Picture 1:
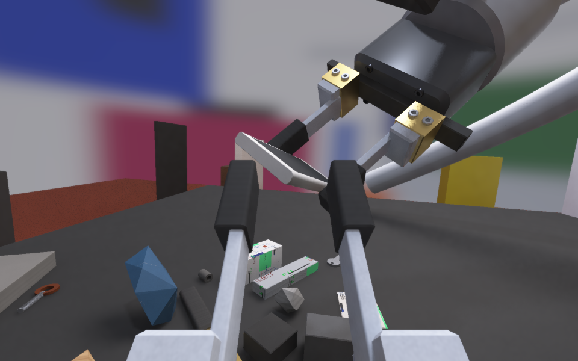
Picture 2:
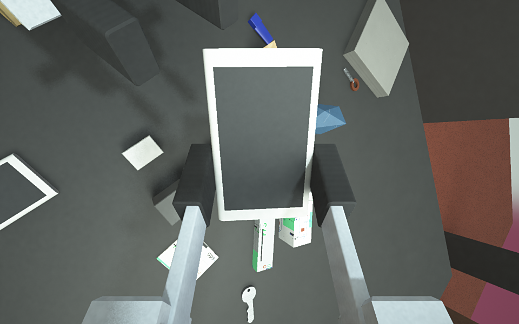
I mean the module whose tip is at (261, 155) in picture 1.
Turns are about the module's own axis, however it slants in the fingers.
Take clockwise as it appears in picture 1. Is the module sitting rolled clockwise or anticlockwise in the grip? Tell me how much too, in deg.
anticlockwise, 3.9°
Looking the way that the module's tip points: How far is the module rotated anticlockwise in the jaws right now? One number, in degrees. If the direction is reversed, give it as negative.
-3.9
